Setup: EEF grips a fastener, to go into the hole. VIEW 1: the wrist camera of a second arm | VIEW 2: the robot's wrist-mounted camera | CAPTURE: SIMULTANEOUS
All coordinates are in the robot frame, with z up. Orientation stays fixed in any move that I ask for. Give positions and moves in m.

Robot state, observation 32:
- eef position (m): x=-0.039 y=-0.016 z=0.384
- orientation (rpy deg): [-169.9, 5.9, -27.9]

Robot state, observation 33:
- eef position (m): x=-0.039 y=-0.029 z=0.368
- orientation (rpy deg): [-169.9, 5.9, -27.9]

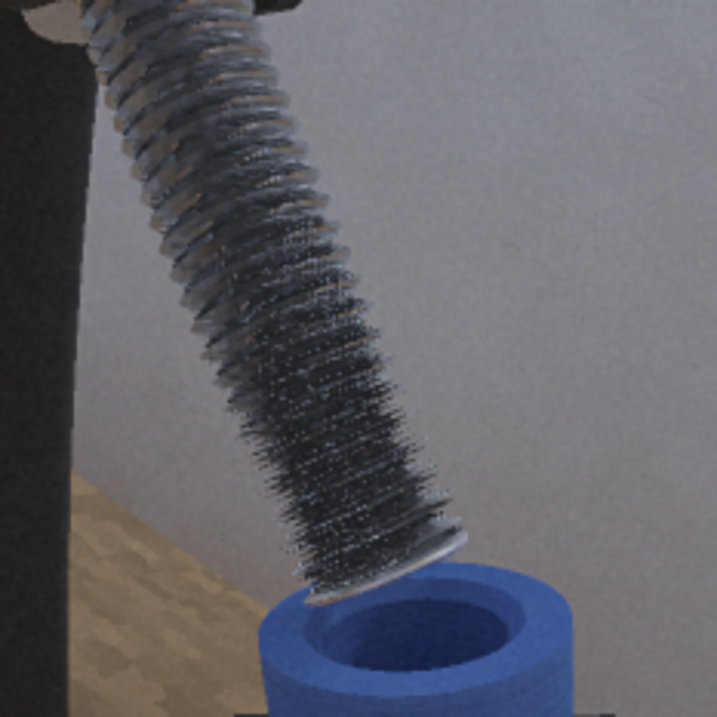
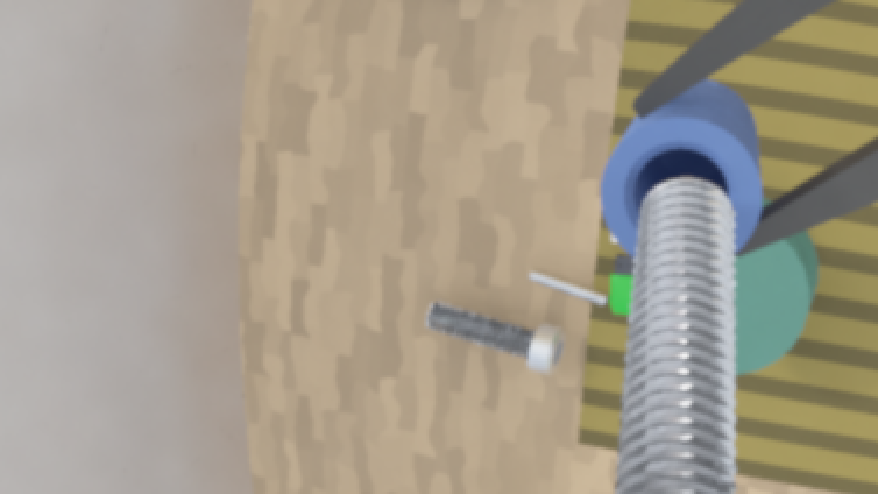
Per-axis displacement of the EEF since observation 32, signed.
x=0.000 y=-0.013 z=-0.016
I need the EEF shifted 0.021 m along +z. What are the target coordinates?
x=-0.039 y=-0.029 z=0.389
